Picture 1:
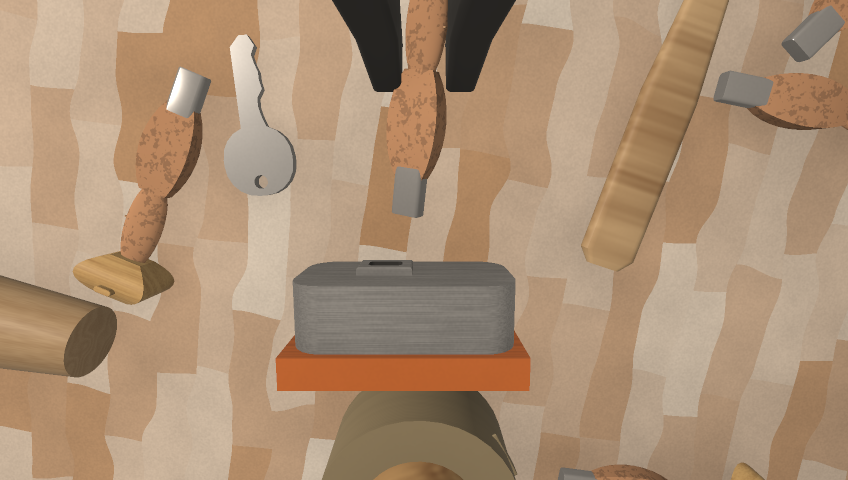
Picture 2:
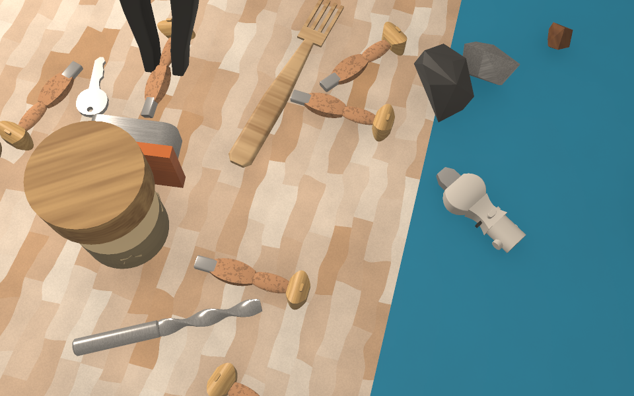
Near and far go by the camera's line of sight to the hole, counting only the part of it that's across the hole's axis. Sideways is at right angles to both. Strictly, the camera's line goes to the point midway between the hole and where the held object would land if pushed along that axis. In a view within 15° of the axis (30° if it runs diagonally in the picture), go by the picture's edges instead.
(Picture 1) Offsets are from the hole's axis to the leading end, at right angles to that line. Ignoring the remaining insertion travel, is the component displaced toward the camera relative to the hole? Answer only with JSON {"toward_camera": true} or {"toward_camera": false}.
{"toward_camera": false}

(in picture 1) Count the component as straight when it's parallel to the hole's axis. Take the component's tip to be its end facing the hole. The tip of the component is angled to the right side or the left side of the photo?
It is angled to the left side.

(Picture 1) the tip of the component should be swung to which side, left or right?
right

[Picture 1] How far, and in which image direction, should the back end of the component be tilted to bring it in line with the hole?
6° to the left

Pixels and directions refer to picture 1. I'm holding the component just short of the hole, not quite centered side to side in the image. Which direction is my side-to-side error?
Rightward.

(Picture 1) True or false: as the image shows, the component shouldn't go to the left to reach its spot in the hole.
False

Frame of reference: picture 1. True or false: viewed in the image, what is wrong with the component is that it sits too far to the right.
True

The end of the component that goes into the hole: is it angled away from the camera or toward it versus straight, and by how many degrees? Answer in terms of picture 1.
Away from the camera, 7°

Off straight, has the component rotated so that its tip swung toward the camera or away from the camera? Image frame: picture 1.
Away from the camera

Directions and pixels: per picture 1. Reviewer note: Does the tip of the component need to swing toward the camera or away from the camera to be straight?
The tip needs to swing 7° toward the camera.
